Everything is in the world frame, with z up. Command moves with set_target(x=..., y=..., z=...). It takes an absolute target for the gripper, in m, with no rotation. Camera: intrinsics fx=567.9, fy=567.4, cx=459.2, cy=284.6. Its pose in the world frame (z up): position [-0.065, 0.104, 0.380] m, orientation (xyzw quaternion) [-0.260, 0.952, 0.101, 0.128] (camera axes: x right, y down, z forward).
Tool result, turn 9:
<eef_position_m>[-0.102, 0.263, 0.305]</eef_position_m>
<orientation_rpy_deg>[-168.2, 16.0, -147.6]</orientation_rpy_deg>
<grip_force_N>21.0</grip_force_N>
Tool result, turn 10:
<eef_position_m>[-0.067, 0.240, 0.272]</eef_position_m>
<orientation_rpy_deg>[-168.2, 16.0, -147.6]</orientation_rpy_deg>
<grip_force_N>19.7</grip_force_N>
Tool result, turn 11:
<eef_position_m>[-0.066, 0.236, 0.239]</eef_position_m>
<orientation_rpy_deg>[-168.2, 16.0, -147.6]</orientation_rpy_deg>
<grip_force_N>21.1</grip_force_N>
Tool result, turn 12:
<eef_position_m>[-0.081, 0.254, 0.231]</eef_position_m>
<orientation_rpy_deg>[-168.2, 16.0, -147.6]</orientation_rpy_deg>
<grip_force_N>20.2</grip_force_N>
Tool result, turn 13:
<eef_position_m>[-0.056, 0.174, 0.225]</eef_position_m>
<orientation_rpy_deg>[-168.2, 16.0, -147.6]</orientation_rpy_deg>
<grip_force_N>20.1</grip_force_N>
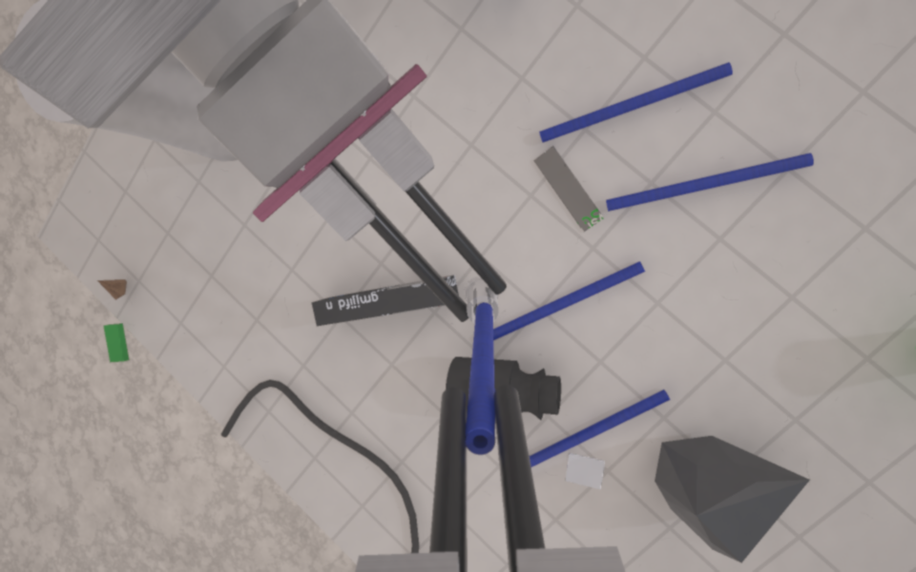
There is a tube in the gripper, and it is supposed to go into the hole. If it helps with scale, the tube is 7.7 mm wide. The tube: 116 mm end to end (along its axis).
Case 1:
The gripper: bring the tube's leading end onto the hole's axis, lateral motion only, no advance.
set_target(x=-0.057, y=0.177, z=0.225)

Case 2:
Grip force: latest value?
20.1 N

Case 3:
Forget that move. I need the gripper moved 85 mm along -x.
set_target(x=-0.141, y=0.174, z=0.225)

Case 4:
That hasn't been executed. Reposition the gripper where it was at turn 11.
set_target(x=-0.066, y=0.236, z=0.239)
